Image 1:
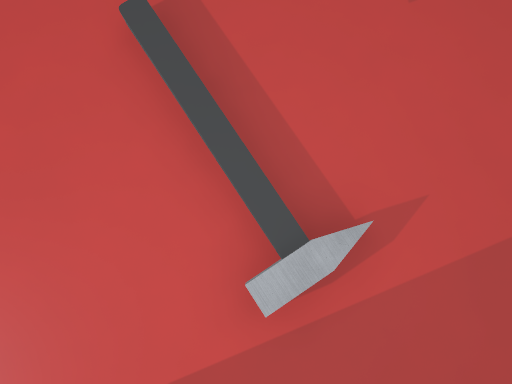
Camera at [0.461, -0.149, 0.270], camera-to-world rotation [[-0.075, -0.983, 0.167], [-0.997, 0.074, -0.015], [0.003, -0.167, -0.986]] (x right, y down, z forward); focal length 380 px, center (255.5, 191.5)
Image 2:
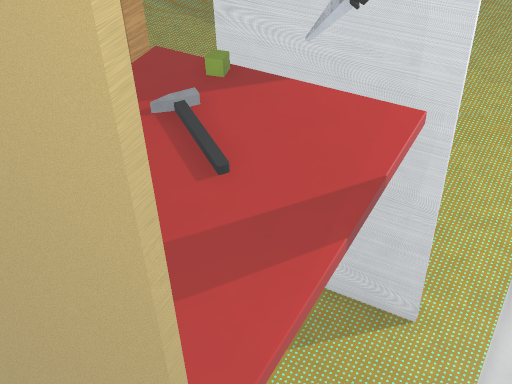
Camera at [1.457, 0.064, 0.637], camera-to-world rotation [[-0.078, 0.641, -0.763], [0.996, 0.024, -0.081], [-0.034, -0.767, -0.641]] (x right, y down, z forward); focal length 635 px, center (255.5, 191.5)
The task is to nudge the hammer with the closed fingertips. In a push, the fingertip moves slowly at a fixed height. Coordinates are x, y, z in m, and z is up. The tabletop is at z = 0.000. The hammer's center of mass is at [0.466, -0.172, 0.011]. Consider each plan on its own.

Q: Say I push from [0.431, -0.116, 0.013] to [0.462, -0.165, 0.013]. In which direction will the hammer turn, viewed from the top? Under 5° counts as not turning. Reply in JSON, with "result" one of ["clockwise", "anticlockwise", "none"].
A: {"result": "none"}

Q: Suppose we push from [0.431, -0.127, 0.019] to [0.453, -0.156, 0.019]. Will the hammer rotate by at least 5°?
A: No
